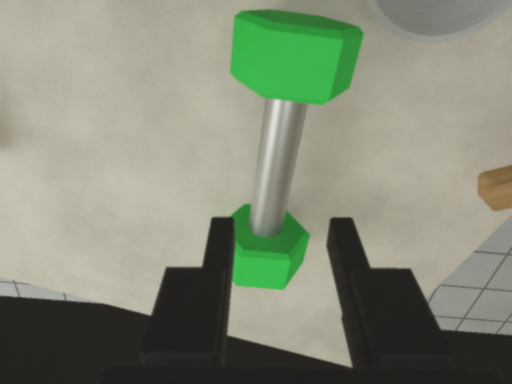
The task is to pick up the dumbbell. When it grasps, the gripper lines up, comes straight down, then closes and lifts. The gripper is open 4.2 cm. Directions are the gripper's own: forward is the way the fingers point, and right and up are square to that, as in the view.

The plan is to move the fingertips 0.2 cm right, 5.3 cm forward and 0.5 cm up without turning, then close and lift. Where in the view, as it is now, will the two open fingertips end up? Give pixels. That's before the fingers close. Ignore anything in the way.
(244, 165) and (317, 165)

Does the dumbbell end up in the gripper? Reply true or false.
false
